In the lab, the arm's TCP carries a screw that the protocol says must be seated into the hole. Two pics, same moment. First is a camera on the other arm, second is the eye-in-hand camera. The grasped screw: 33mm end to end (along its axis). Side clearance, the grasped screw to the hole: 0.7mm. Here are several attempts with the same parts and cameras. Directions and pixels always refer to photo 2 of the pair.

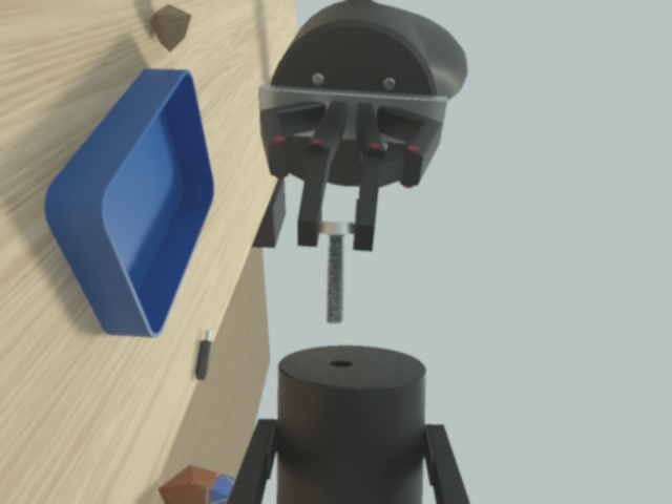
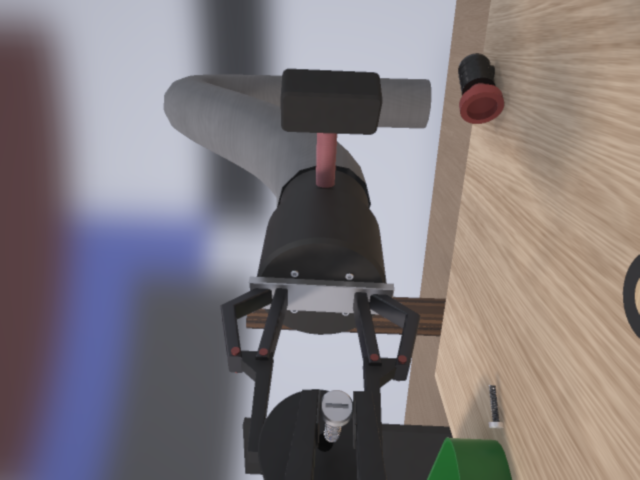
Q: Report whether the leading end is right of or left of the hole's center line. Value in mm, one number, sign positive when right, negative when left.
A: 2.4

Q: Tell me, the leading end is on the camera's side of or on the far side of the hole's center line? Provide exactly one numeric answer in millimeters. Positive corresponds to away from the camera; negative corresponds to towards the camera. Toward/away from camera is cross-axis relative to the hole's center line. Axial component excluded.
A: -0.1

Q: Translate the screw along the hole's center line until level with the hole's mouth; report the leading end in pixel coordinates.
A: (330, 443)

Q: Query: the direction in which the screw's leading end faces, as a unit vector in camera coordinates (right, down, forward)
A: [-0.03, 0.62, 0.78]

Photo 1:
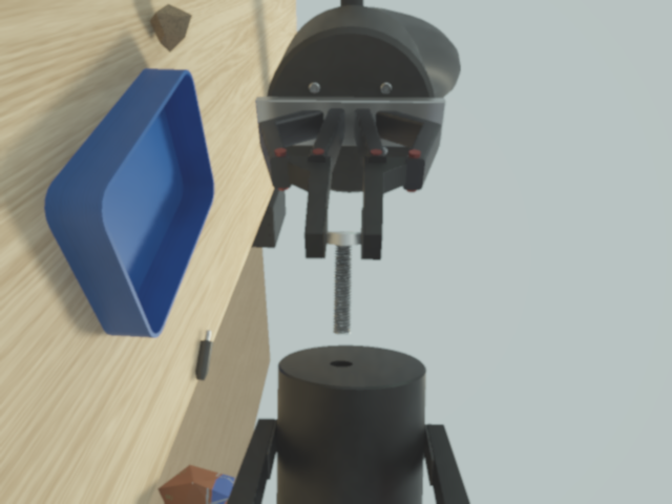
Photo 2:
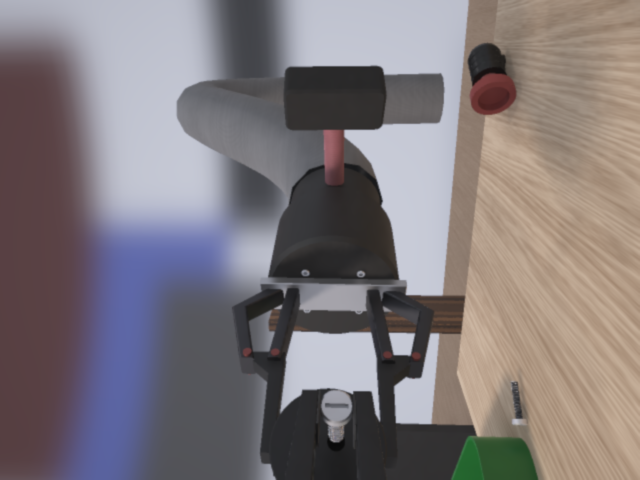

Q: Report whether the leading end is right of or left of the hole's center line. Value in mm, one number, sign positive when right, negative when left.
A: 0.0

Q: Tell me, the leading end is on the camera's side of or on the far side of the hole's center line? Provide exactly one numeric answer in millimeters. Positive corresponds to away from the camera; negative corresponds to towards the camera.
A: 0.0

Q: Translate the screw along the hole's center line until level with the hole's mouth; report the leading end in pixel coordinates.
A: (336, 441)

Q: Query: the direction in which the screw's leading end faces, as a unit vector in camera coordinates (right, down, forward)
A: [0.03, 0.62, 0.78]

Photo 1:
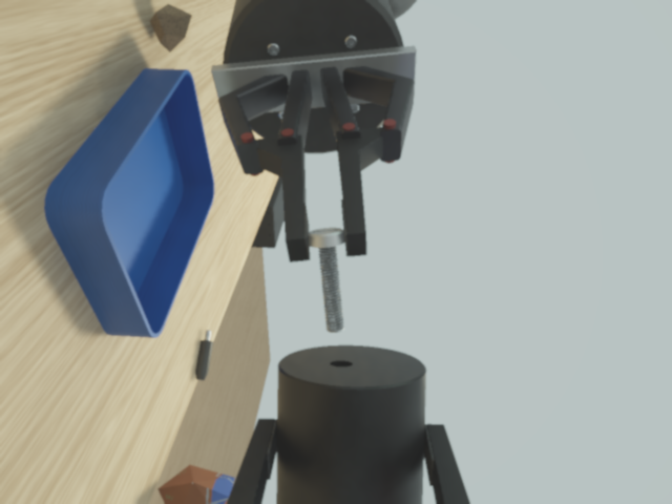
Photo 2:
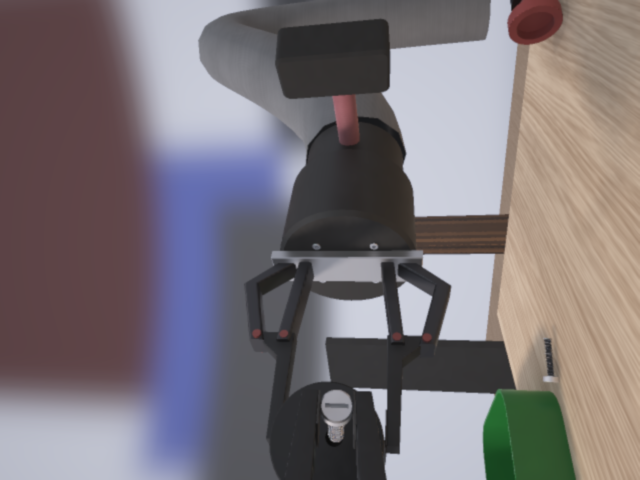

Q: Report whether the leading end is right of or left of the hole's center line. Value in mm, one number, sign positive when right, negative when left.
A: 2.1

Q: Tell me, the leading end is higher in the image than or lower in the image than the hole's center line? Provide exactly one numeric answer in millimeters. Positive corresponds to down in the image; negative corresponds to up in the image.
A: 0.2

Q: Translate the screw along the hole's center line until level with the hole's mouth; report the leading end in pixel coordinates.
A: (339, 437)

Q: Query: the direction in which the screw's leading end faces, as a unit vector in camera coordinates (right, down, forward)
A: [0.03, 0.62, 0.78]

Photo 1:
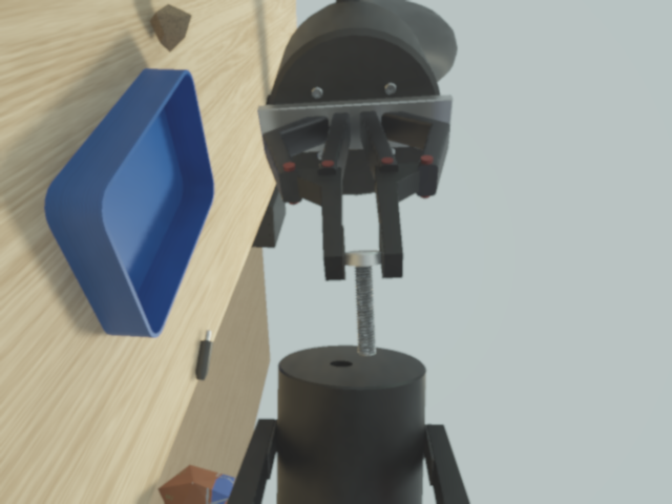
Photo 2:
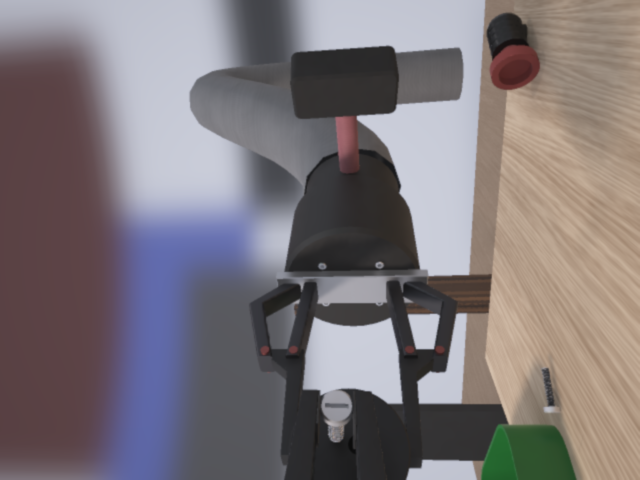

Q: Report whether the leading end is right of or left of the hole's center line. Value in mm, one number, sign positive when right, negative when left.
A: -8.0

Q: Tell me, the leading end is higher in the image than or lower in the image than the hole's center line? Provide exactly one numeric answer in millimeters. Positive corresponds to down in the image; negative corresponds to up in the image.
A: -2.9

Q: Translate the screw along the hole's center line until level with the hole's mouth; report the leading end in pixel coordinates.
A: (336, 437)

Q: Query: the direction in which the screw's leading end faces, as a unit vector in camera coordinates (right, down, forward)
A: [0.03, 0.62, 0.78]

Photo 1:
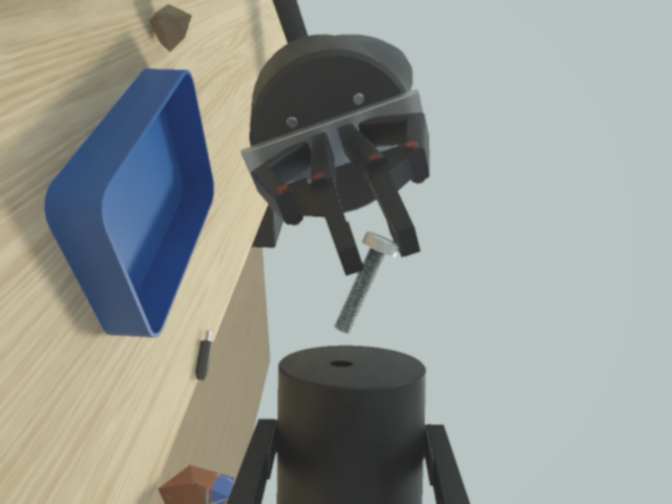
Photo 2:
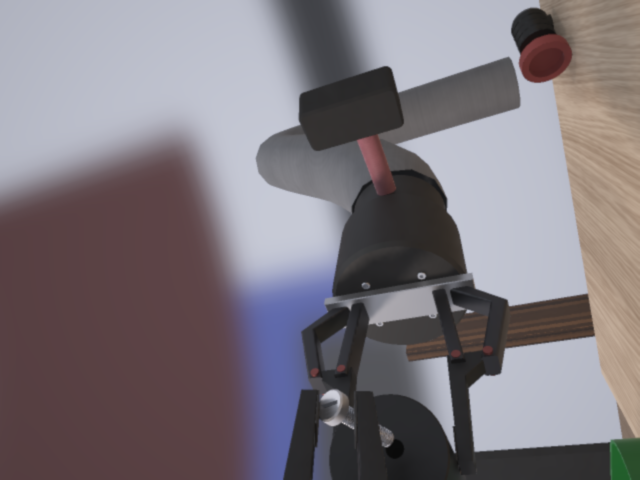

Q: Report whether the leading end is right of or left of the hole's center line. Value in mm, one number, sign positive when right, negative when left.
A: 0.0

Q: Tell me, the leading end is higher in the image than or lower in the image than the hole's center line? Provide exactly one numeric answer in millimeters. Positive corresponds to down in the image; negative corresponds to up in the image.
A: 0.0

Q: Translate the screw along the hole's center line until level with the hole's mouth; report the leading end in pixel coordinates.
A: (394, 448)

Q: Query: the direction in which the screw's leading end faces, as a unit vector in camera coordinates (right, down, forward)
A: [0.68, 0.56, 0.47]
